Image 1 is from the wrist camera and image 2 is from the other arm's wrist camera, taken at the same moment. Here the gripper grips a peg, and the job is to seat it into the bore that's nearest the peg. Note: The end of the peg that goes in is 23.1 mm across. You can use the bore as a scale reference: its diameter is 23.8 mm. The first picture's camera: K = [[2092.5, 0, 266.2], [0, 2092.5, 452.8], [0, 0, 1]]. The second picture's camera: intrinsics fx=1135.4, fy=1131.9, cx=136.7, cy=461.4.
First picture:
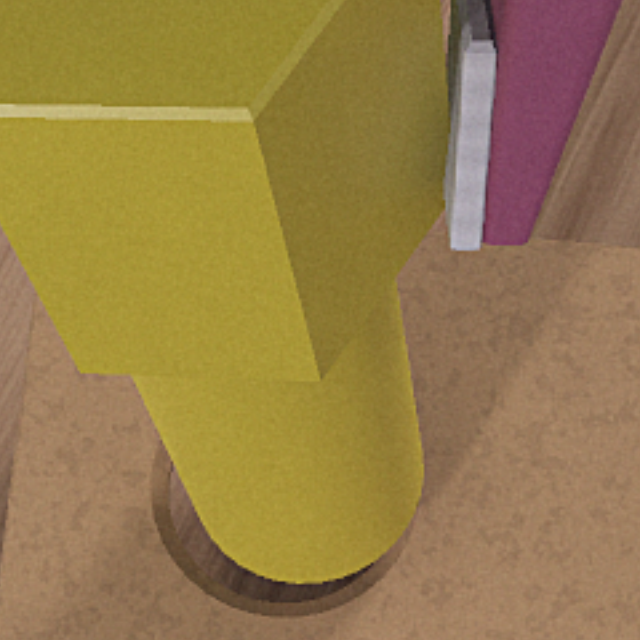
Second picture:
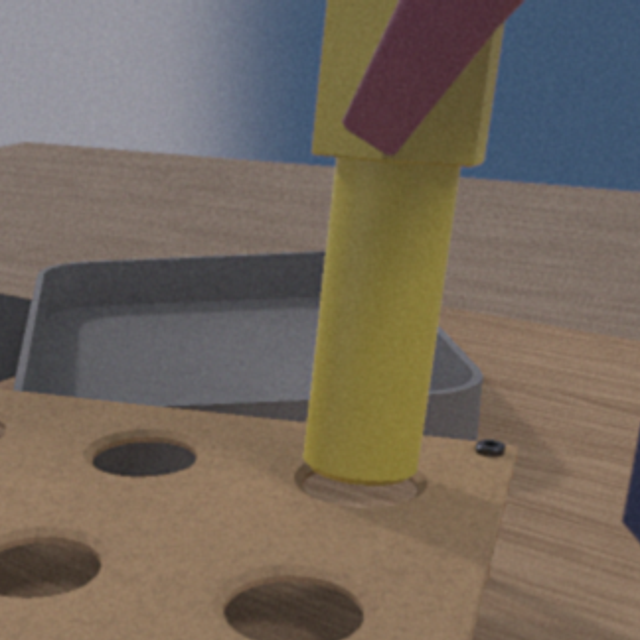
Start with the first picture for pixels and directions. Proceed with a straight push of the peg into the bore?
No. Tilt the peg's rear end 7° right and 3° towards the camera, pivoting on its tip. Move the peg 2.4 mm left. Then push it straight in.
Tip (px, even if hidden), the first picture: (308, 477)
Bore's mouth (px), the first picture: (284, 485)
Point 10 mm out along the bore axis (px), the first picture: (285, 457)
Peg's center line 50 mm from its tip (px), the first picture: (242, 262)
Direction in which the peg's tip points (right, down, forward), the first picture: [0.12, 0.34, 0.93]
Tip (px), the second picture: (358, 470)
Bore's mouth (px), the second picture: (359, 479)
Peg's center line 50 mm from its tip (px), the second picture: (390, 224)
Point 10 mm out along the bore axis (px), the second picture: (361, 434)
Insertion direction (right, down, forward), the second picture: [0.04, 0.91, 0.40]
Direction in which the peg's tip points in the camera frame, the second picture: [-0.06, 0.95, 0.31]
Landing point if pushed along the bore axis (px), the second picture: (358, 483)
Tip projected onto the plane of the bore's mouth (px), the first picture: (308, 485)
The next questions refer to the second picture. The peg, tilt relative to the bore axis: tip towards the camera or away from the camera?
Towards
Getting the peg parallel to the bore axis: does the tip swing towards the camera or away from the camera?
Away
